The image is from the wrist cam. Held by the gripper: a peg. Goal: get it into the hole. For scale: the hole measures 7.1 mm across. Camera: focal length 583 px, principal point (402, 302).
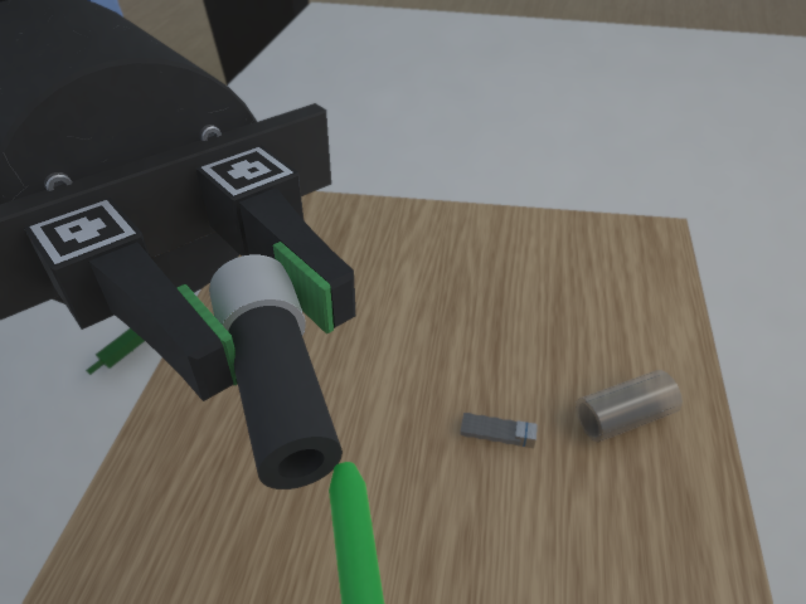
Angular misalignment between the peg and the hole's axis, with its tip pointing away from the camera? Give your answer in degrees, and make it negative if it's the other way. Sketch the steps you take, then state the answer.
Tip at (344, 466)
10 mm back along its center line: (353, 533)
If it were straight, that would be at (365, 527)
The difference has a component of 2.8 px further from the camera
At about 3.23 px/mm, that's 2.8 / 3.23 = 0.9 mm
Its rear end leans asin(0.9 / 10) = 5° that way, so its tip points nearer to the camera
So: -5

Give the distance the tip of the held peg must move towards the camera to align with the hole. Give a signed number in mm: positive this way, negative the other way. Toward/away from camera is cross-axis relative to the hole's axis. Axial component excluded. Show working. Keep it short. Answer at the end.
Tip at (344, 466), hole at (301, 464)
Gap along the axis ≈ 3.1 mm
Pushed straight in, it lands at (338, 449)
Its miss has a component of 0.5 px nearer to the camera
Scale that way ≈ 3.58 px/mm
Offset = 0.5 / 3.58 = 0.1 mm
So: -0.1

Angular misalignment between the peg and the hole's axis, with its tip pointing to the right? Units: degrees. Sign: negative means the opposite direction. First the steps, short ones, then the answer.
Tip at (344, 466)
10 mm back along its center line: (353, 533)
If it were straight, that would be at (365, 527)
The difference has a component of 13.1 px to the left
At about 7.39 px/mm, that's 13.1 / 7.39 = 1.8 mm
Its rear end leans asin(1.8 / 10) = 10° that way, so its tip points to the right
So: 10

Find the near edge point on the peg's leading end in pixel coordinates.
(343, 462)

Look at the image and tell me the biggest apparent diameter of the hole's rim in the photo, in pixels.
49 px

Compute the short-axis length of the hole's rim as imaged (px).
26 px

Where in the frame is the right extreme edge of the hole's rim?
(323, 455)

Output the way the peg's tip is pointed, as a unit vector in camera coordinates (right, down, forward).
[-0.19, -0.74, 0.64]
